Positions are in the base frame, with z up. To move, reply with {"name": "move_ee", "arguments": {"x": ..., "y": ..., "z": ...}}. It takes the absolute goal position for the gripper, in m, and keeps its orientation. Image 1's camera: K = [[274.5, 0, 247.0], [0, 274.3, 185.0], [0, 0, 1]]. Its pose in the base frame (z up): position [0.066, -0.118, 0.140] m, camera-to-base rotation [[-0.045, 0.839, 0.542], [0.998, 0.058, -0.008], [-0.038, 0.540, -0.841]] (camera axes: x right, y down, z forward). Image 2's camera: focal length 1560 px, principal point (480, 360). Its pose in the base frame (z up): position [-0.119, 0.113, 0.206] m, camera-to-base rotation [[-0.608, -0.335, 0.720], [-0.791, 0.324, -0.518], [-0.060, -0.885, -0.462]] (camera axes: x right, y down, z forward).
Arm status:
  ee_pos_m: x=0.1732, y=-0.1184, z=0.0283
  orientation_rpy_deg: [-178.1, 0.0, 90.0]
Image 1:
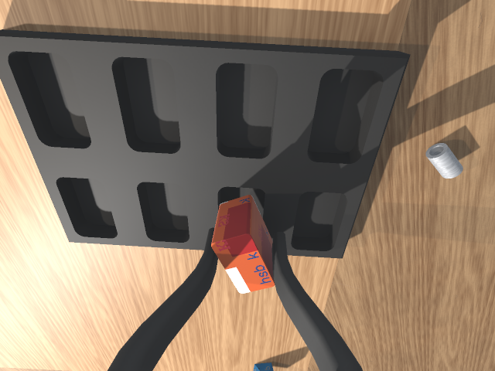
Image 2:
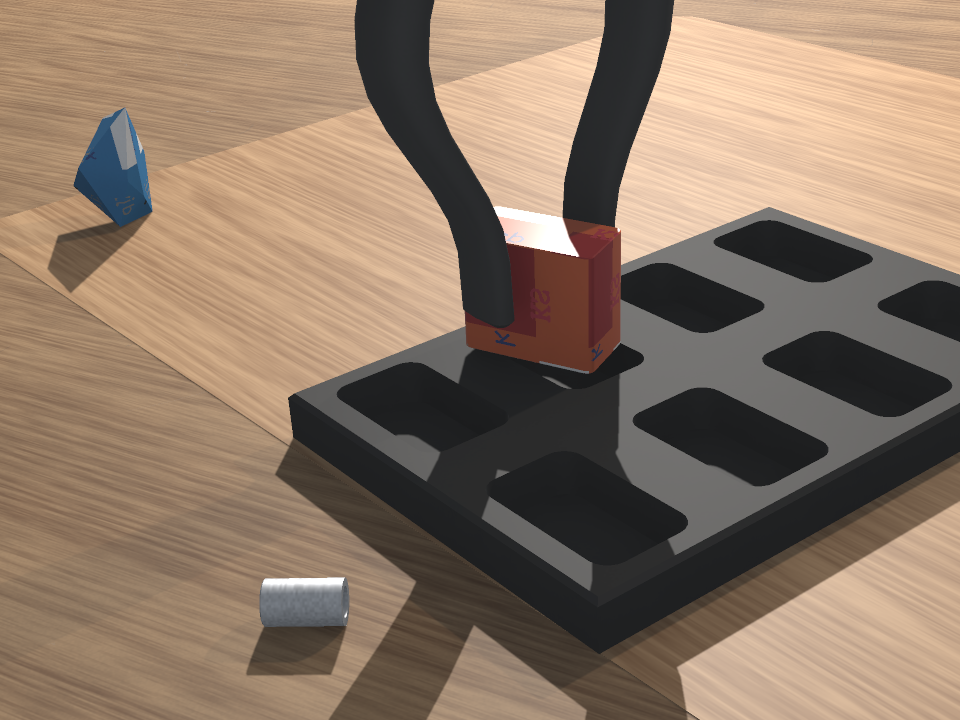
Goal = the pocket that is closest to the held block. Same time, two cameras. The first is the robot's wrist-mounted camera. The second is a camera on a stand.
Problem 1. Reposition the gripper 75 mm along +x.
{"name": "move_ee", "arguments": {"x": 0.2482, "y": -0.1184, "z": 0.0283}}
